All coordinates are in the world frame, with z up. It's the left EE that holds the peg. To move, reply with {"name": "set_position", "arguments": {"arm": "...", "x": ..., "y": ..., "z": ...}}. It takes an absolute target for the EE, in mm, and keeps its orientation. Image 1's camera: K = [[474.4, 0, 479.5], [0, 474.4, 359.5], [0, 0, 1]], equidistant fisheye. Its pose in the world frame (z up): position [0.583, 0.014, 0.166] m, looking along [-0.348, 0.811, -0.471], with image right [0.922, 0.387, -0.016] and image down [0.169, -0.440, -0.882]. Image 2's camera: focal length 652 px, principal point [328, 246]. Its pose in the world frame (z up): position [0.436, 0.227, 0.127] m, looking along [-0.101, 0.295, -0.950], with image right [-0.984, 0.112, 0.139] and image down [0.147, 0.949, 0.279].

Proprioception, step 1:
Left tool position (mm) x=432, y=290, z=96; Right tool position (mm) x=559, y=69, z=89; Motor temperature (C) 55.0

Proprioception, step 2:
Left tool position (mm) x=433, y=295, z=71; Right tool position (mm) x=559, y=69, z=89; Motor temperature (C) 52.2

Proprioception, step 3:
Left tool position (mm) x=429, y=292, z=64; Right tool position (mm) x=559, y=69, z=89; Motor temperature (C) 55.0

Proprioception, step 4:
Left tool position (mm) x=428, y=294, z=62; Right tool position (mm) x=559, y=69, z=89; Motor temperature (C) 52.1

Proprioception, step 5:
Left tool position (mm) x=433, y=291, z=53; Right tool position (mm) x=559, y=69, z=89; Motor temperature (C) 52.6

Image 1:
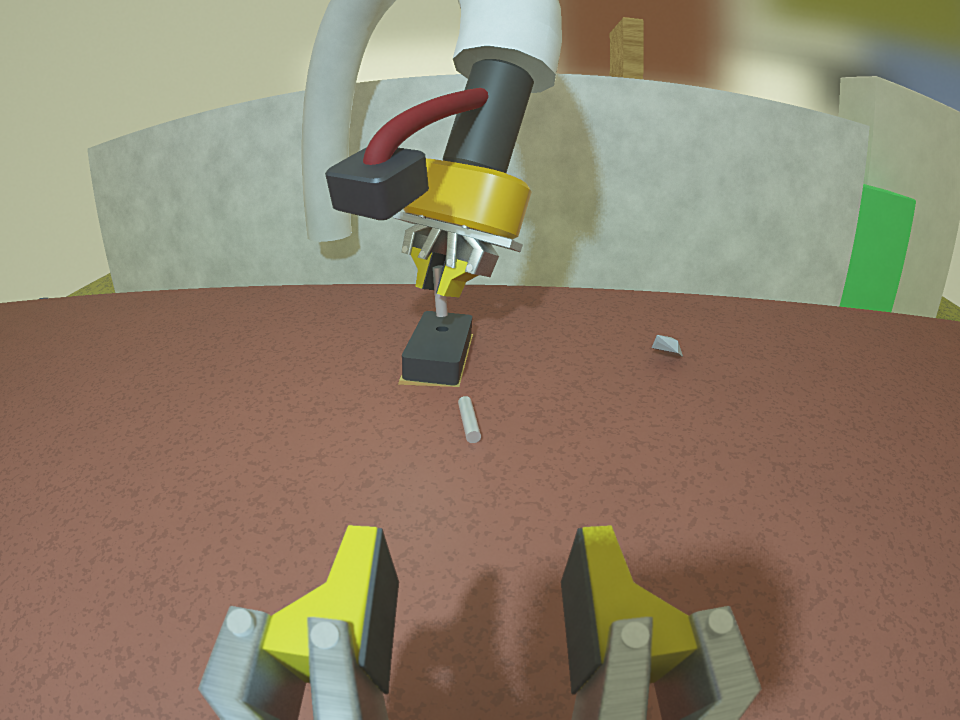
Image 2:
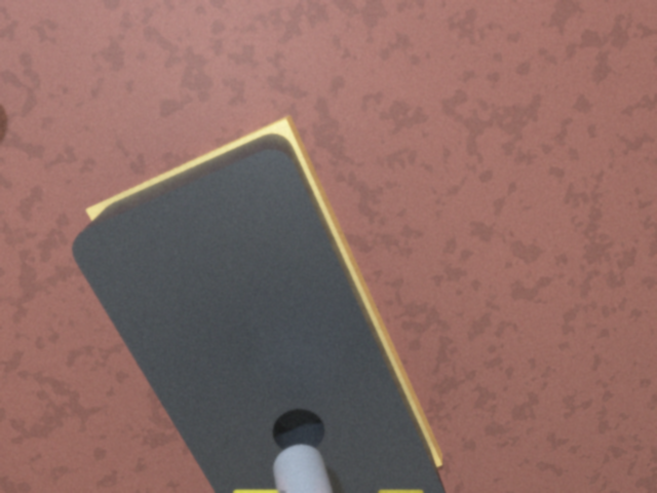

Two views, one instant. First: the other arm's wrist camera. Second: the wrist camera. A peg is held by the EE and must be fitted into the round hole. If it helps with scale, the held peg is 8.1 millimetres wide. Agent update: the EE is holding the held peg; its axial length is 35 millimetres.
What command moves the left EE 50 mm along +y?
{"name": "set_position", "arguments": {"arm": "left", "x": 433, "y": 341, "z": 53}}
